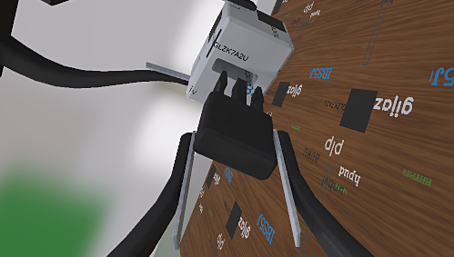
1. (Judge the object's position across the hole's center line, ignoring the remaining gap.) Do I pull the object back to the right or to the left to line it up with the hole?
left
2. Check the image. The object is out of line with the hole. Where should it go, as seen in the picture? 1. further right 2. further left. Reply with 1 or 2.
2
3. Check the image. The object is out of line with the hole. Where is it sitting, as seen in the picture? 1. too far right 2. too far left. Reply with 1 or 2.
1
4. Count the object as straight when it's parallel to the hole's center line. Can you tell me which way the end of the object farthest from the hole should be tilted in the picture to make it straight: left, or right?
Right
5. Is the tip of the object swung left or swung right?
It's swung right.
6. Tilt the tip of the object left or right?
Left
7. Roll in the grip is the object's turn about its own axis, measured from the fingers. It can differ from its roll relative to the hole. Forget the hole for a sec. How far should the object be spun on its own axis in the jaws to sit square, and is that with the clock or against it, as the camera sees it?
27 degrees against the clock
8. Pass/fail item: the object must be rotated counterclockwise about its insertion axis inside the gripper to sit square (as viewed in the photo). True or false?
True
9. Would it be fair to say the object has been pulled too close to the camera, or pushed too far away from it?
pushed
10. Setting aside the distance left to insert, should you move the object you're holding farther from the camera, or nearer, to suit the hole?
Nearer
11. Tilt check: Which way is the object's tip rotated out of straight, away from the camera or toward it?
The tip is rotated 7° away from the camera.
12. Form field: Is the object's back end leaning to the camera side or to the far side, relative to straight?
The back end leans 7° to the camera side.
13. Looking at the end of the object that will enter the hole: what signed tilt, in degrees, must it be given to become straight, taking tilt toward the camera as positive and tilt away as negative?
7°
